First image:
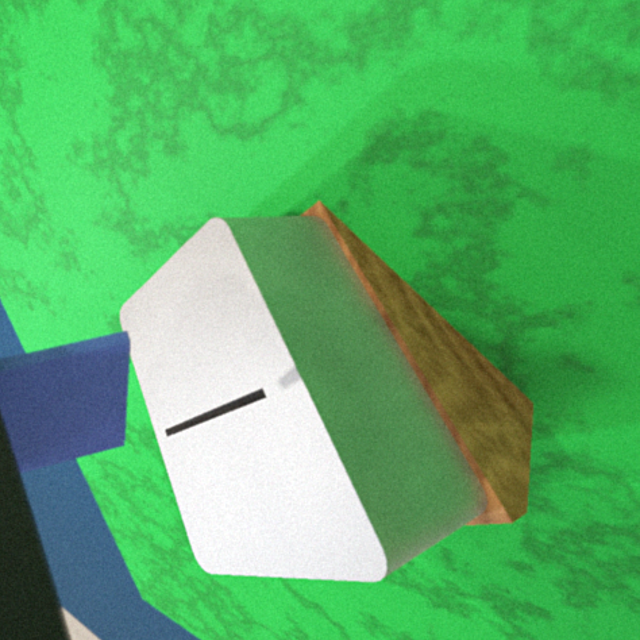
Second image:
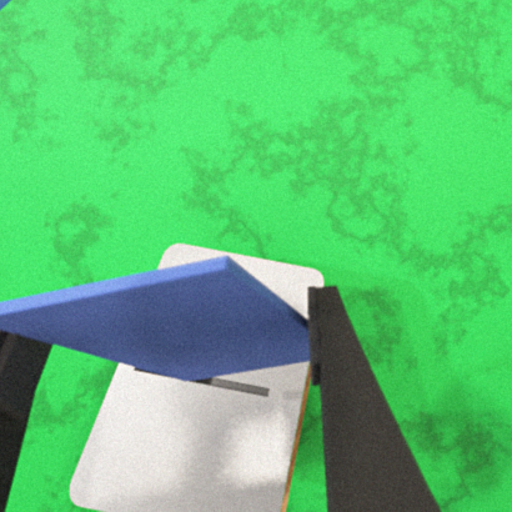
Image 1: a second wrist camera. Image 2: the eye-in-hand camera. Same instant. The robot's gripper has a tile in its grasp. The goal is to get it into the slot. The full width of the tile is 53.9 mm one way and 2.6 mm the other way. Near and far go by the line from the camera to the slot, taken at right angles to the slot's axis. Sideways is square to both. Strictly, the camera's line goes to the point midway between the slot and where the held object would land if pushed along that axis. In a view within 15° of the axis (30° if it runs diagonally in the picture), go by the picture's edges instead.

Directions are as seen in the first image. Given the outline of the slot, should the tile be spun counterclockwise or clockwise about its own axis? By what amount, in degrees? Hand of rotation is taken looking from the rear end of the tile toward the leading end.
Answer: 15° clockwise

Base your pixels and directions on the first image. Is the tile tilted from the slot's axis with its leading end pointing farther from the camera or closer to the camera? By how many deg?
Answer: 21° closer

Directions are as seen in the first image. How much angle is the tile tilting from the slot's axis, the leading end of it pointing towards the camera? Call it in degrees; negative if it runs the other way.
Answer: +21

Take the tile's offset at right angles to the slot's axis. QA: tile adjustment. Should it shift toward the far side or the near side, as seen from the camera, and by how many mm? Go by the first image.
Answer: Far side, 25.4 mm

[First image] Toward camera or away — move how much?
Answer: 25.4 mm away from the camera.

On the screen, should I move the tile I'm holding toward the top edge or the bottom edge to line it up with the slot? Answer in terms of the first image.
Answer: bottom

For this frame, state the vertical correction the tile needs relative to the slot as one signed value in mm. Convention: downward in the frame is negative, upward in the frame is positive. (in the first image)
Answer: -9.5 mm
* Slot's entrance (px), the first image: (208, 415)
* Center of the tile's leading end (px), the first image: (126, 398)
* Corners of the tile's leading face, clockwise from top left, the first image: (127, 330), (131, 341), (125, 445), (122, 436)
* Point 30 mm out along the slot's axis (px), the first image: (126, 439)
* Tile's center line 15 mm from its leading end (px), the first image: (63, 413)
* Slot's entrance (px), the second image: (201, 379)
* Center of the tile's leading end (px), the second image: (262, 364)
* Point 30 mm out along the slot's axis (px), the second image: (182, 375)
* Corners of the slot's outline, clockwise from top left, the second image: (136, 362), (269, 388), (267, 397), (132, 370)
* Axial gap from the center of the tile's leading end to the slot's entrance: 40.7 mm
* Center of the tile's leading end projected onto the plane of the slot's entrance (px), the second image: (271, 372)
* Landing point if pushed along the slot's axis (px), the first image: (252, 368)
